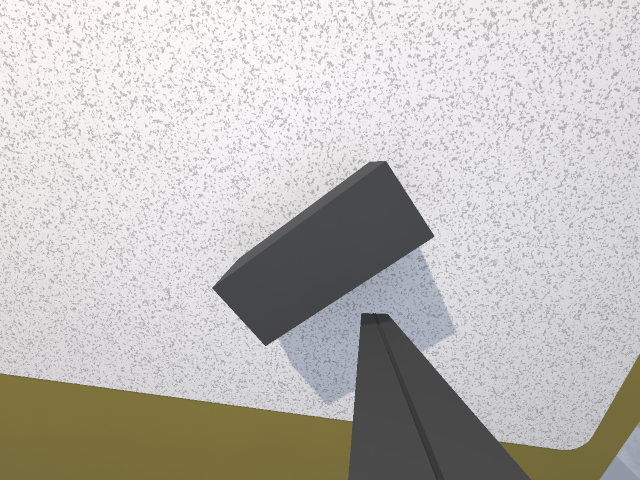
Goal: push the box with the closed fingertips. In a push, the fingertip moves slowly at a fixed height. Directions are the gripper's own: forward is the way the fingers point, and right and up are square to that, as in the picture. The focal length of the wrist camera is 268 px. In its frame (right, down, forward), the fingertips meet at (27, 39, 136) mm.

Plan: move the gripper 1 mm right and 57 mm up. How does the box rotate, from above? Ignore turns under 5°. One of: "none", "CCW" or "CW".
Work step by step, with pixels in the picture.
The push goes from (373, 316) to (385, 203).
In the picture, it goes mostly up.
The center of mass is at (320, 249).
The push's line passes right of the center of mass.
Pushing up, right of the center of mass, turns it counterclockwise.
Answer: CCW

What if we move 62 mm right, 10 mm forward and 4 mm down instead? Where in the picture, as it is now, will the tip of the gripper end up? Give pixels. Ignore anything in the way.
(483, 314)
